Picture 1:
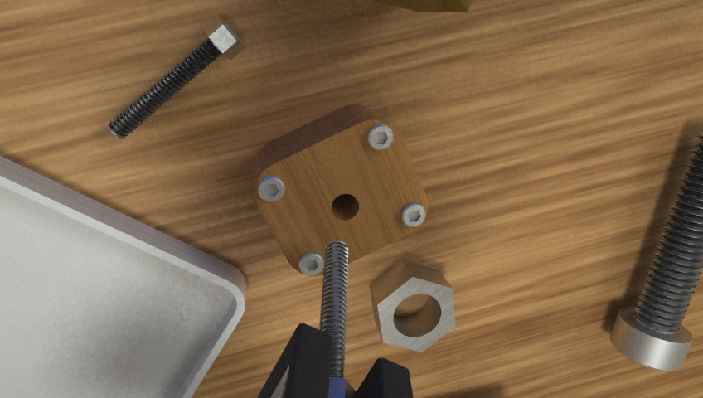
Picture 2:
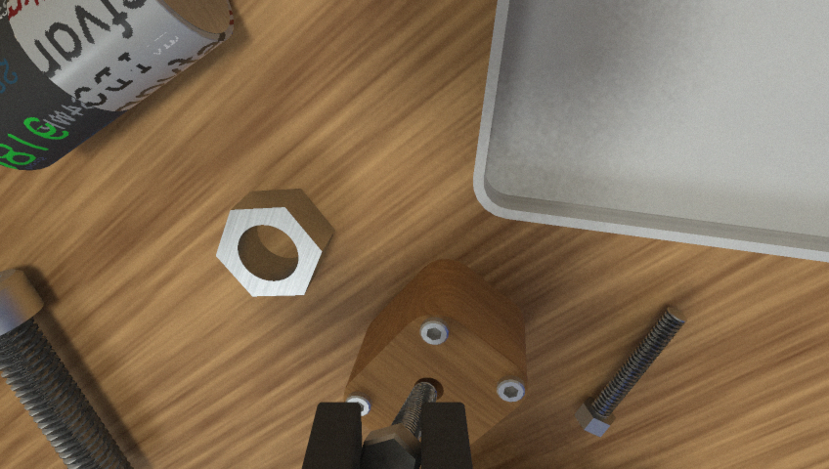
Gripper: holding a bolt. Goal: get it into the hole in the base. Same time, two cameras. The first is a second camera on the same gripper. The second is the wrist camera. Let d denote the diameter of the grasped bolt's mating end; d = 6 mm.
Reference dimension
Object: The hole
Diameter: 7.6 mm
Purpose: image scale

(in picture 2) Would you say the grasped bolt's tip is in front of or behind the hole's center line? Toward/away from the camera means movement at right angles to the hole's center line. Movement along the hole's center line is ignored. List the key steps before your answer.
Picture 2: tip at (424,394), hole at (428,389)
Picture 1: tip at (337,247), hole at (345,207)
Let g be the gap along the axis, d the offset away from picture 2's camera, and s the offset to the right in picture 2
s ≈ -0.8 mm
In picture 2 it looks 1.2 mm out along the axis: 0.65 g + 0.76 d = 1.2
In picture 1 it looks 8.4 mm out along the axis: 0.37 g - 0.49 d - 0.79 s = 8.4
Solving: g = 10.8 mm, d = -7.7 mm
Answer: in front
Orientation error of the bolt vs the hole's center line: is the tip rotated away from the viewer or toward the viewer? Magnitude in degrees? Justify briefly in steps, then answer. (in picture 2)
If it were straight, the bolt would be seen about 41° from end-on
It's seen about 17° from end-on
Its back end leans 41 - 17 = 24° toward the viewer, so its tip points away from the viewer
Answer: away, 24 degrees
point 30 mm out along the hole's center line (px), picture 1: (366,253)
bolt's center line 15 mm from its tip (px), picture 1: (334,295)
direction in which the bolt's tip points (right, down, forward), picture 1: [0.02, -0.66, 0.75]
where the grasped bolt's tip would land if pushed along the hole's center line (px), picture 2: (430,364)
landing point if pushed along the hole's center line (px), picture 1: (331,231)
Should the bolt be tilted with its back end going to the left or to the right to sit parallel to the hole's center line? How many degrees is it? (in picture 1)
right, 17 degrees
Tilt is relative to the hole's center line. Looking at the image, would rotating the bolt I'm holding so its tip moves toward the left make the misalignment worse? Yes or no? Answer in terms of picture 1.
No
